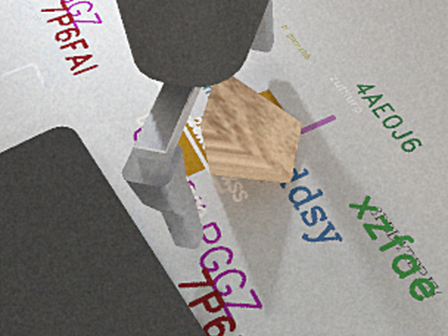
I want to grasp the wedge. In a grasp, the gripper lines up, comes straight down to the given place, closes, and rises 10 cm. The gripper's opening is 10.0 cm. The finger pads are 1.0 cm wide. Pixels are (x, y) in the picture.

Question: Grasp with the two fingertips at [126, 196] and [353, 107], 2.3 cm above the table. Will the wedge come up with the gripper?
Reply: No
